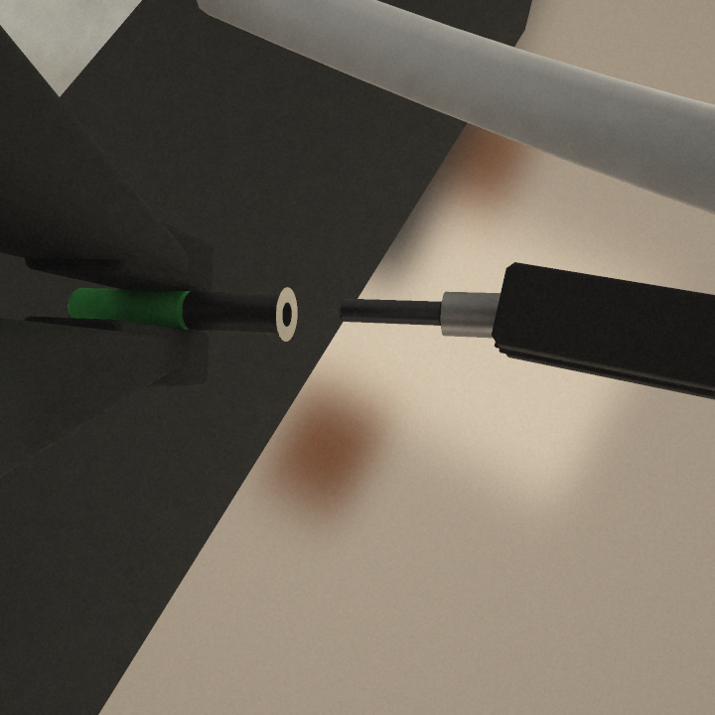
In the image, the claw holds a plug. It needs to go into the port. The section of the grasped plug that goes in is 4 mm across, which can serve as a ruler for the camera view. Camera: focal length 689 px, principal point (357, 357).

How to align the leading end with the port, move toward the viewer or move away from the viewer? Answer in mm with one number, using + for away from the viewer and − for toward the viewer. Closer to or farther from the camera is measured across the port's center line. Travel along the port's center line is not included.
1

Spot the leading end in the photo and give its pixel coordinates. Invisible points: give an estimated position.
(341, 310)

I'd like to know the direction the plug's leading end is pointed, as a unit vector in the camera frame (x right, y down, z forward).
[-0.95, -0.05, 0.29]

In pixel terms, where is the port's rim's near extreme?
(282, 314)

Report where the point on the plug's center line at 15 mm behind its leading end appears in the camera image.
(426, 313)

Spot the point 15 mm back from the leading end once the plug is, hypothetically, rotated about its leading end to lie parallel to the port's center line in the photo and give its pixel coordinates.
(426, 313)

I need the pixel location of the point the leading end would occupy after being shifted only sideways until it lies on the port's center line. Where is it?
(342, 316)

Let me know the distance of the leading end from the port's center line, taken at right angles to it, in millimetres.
1 mm
